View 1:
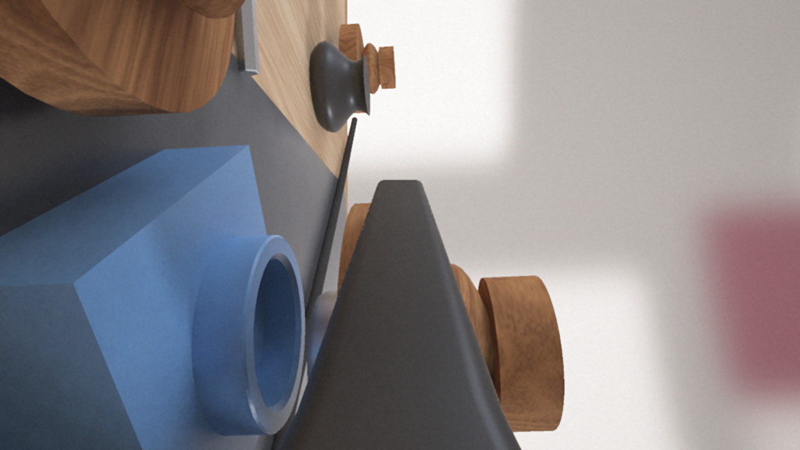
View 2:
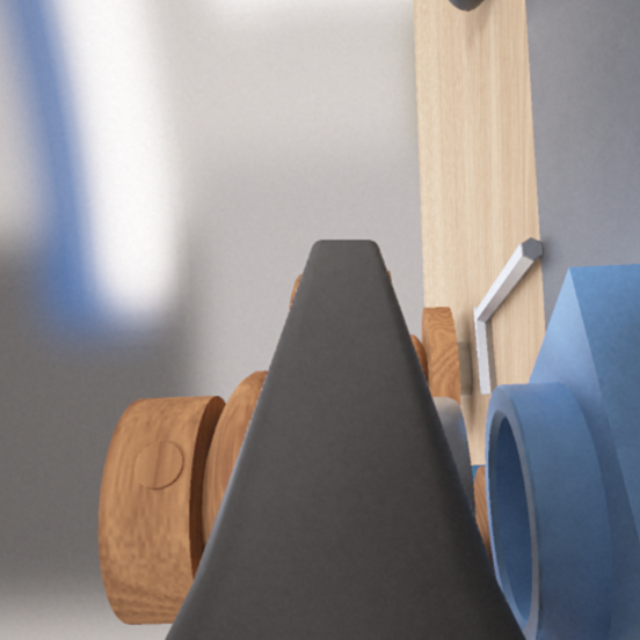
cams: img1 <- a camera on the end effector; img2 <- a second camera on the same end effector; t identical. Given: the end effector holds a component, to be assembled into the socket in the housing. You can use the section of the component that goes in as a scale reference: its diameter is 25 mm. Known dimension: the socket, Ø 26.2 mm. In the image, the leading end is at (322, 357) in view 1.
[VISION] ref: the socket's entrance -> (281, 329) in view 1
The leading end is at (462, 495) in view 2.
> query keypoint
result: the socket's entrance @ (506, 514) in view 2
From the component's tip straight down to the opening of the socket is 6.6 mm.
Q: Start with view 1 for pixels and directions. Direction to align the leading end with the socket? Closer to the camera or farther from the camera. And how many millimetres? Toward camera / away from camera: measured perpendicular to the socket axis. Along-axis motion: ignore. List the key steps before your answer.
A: View 1: leading end at (322, 357), socket at (281, 329)
View 2: leading end at (462, 495), socket at (506, 514)
Let g be the gap along the axis, d the offset away from view 1's camera, and s the offset downward in view 1
s ≈ 5.3 mm
In view 1 it looks 7.7 mm out along the axis: 0.96 g + 0.29 d - 0.01 s = 7.7
In view 2 it looks -2.5 mm across the axis (down is positive): -0.93 d + 0.38 s = -2.5
Solving: g = 6.6 mm, d = 4.9 mm
Final answer: Closer, 4.9 mm
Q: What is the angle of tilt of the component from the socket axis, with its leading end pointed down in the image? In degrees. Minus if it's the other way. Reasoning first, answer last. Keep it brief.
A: Leading end at (322, 357)
30 mm back along its center line: (480, 351)
If it were straight, that would be at (480, 351)
The difference has a component of 0.0 px down in the image
At about 5.53 px/mm, that's 0.0 / 5.53 = 0.0 mm
Its rear end leans asin(0.0 / 30) = 0° that way
Final answer: 0
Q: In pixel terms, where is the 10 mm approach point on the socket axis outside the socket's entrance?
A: (335, 327)
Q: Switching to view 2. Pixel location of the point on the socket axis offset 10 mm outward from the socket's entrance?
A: (432, 517)
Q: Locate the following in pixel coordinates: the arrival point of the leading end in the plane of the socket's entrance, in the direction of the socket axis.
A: (514, 493)
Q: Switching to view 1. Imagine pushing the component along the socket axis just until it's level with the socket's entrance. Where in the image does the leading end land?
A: (288, 358)
